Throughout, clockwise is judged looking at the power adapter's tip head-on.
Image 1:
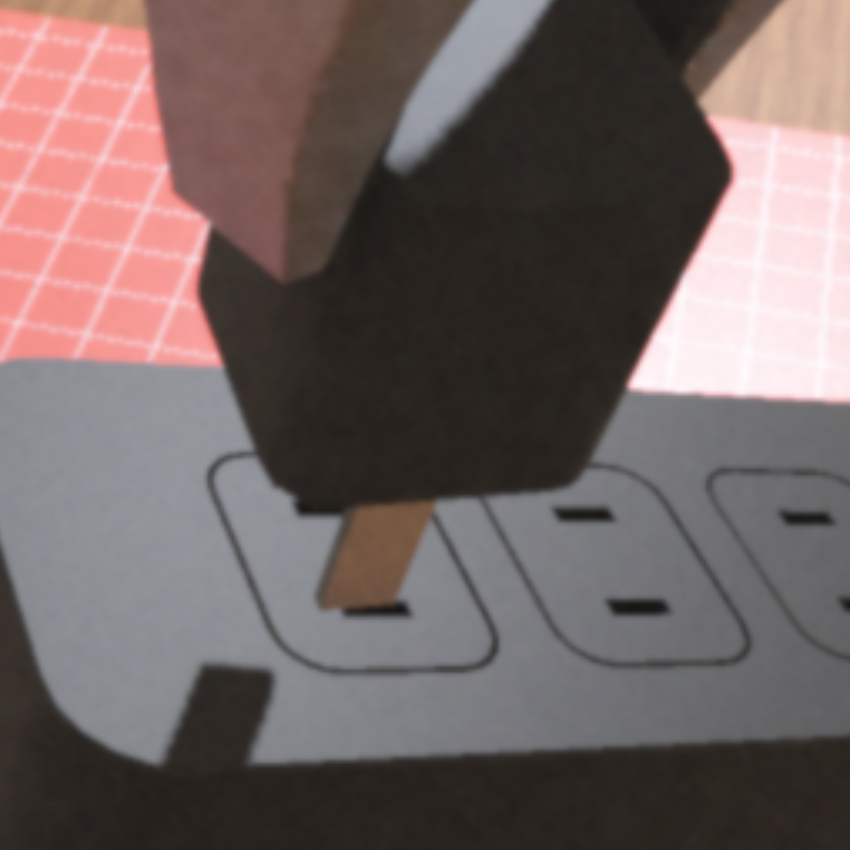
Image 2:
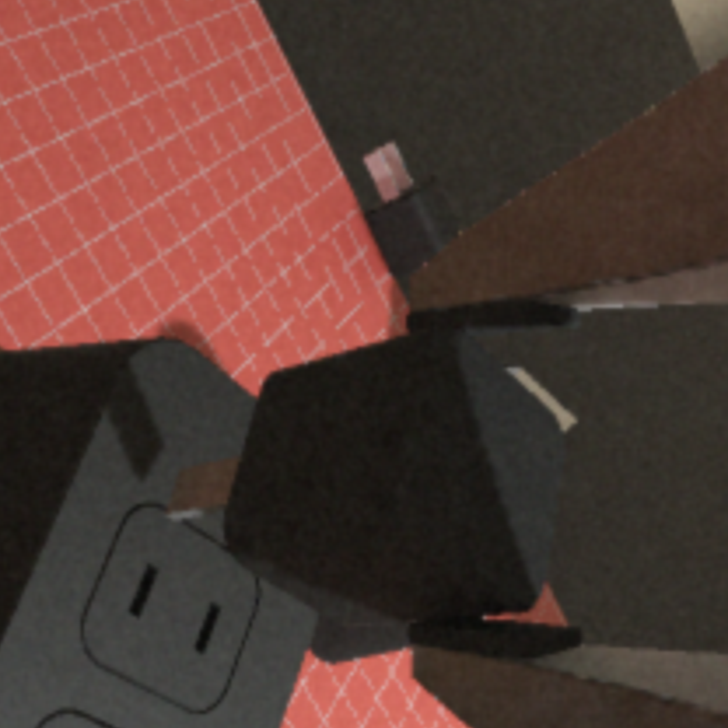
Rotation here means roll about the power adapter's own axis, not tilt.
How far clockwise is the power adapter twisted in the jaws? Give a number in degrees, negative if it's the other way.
-29
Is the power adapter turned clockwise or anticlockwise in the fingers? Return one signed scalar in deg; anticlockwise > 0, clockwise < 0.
29
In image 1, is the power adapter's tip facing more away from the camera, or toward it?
away
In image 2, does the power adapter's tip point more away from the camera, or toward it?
away
